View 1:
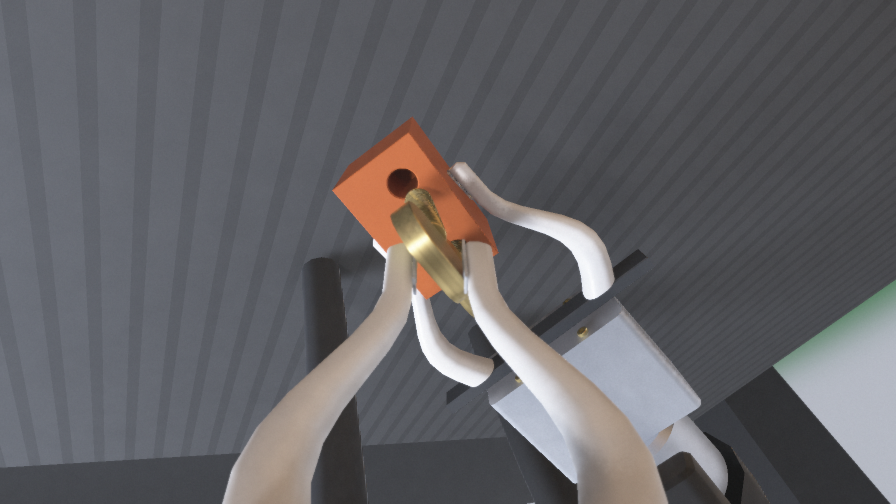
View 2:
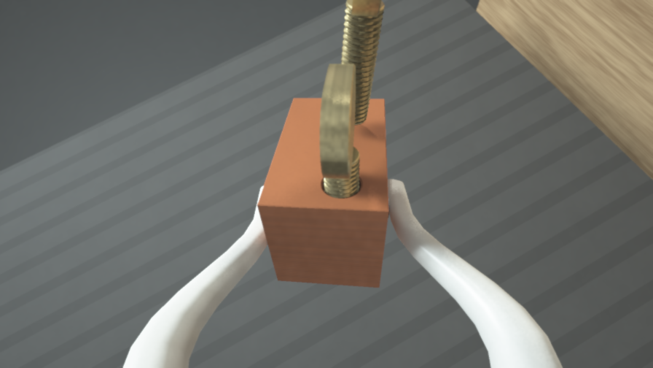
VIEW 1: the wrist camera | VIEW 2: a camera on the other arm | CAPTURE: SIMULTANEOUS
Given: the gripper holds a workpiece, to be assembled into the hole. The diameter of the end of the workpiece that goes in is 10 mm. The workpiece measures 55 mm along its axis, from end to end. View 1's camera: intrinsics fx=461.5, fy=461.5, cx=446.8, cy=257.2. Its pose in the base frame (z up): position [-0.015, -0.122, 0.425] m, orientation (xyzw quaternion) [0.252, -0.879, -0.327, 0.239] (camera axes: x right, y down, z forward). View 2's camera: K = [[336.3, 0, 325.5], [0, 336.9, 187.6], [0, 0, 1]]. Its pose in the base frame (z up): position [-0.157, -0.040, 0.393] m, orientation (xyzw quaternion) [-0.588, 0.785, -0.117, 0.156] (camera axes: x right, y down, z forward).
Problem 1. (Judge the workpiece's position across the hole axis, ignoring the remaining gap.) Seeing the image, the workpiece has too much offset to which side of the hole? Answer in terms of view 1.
The right

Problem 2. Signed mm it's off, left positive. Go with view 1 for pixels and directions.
-6.1 mm

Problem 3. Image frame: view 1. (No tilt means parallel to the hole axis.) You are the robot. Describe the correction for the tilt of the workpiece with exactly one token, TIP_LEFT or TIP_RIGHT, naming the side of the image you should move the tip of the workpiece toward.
TIP_RIGHT

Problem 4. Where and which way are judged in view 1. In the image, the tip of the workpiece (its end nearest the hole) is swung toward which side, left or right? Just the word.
left

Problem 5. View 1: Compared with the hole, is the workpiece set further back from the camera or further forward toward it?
Further back

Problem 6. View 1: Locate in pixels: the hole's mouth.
(402, 183)

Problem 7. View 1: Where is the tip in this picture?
(418, 201)

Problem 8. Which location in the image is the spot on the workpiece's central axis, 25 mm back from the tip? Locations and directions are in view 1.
(426, 226)

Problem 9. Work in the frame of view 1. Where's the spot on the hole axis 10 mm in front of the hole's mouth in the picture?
(401, 191)

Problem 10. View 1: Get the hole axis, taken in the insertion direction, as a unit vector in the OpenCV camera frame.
[-0.04, -0.42, 0.91]

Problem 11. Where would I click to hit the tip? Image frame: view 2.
(351, 117)

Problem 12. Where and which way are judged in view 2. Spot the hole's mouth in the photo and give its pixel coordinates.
(348, 117)

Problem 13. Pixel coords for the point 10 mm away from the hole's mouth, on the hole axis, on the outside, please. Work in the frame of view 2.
(348, 90)

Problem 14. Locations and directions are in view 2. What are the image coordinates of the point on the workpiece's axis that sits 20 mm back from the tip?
(358, 58)

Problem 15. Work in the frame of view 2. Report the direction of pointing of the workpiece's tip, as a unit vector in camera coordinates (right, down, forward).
[-0.04, 0.66, 0.75]

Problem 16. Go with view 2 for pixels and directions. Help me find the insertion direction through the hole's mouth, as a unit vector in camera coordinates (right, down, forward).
[0.05, 0.72, 0.70]

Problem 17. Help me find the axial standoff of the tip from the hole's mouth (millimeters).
4.6

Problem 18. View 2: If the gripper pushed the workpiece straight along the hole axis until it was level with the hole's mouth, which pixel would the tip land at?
(351, 129)

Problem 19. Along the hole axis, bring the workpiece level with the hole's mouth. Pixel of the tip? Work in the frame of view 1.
(418, 197)

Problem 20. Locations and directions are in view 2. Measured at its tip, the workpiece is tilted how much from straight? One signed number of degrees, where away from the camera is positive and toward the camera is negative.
+4°

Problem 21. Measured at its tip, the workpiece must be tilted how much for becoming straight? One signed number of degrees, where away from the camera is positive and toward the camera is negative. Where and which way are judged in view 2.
-4°

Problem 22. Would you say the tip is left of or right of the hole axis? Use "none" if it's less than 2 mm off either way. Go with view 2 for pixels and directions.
none

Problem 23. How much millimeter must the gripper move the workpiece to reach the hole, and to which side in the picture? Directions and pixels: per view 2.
1.1 mm to the left
